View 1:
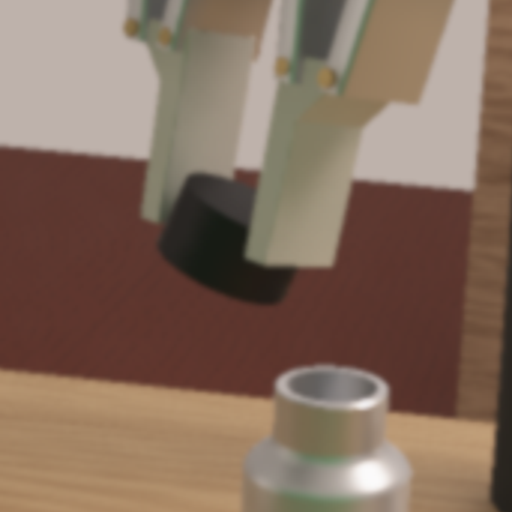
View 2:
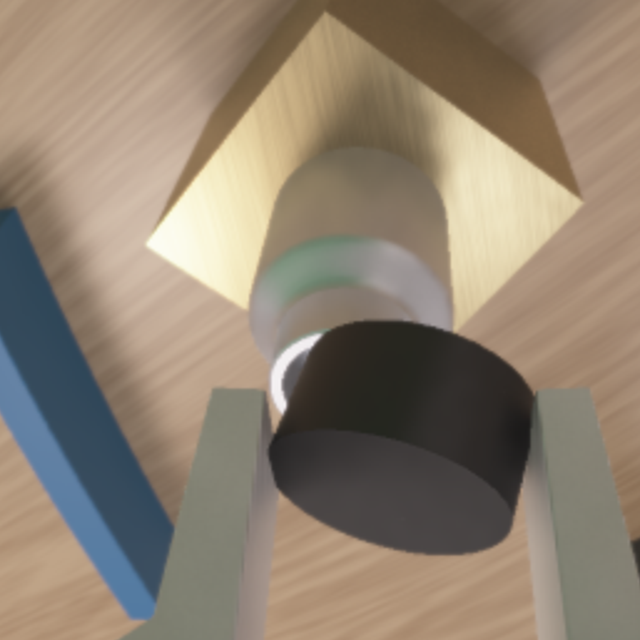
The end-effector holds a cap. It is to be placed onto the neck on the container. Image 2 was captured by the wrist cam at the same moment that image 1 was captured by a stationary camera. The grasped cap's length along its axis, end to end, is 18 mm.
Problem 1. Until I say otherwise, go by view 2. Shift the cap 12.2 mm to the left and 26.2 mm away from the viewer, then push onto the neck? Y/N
No. Tilt the cap's back end 14° to the right and 17° toward the viewer, pivoting on its leading end. Then make that move, and push it straight on.
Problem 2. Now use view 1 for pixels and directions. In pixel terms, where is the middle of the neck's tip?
(332, 385)
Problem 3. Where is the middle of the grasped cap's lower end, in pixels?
(220, 270)
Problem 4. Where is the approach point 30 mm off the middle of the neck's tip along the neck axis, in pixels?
(338, 269)
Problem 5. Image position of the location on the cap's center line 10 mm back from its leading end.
(237, 234)
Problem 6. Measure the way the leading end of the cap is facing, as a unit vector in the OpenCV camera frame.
[-0.43, 0.87, 0.24]
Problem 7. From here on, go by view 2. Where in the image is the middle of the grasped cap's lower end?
(420, 392)
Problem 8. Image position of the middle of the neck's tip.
(343, 390)
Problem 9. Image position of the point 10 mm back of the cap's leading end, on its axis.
(401, 451)
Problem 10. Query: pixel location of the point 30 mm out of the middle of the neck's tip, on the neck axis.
(332, 510)
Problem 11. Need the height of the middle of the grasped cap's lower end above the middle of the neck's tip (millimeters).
30.1 mm
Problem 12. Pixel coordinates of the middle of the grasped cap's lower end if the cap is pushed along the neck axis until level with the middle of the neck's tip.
(418, 276)
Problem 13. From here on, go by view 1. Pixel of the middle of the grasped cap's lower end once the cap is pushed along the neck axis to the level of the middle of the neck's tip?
(215, 389)
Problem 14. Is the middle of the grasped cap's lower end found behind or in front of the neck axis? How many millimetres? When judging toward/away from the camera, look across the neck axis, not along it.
in front, 5.7 mm
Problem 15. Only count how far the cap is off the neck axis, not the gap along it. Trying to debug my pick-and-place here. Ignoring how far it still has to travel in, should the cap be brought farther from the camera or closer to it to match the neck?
Farther
